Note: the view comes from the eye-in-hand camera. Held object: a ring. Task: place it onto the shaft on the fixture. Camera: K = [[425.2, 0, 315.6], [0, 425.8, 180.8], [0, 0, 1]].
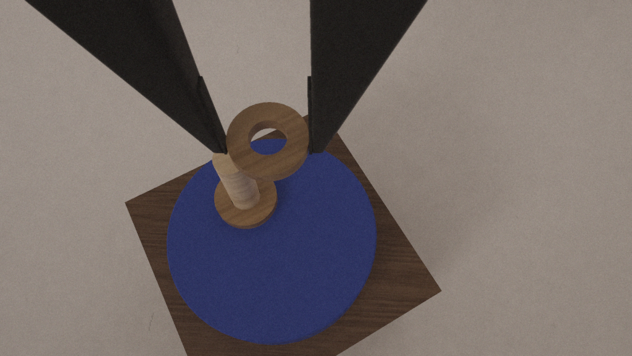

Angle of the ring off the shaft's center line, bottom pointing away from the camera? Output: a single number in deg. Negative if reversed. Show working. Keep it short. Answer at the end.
If it were straight, the ring would be seen about 28° from end-on
It's seen about 28° from end-on
Its top leans 28 - 28 = 0°
Answer: 0

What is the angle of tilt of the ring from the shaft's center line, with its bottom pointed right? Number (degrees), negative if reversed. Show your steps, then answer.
Bottom at (269, 144)
10 mm back along its center line: (265, 129)
If it were straight, that would be at (265, 129)
The difference has a component of 0.0 px left
At about 3.37 px/mm, that's 0.0 / 3.37 = 0.0 mm
Its top leans asin(0.0 / 10) = 0° that way
Answer: 0

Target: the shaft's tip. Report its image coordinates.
(229, 158)

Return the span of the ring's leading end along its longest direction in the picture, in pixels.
81

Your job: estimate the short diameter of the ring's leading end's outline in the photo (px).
71

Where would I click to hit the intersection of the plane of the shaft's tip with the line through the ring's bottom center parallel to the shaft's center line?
(271, 155)

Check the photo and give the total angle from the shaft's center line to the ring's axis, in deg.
0
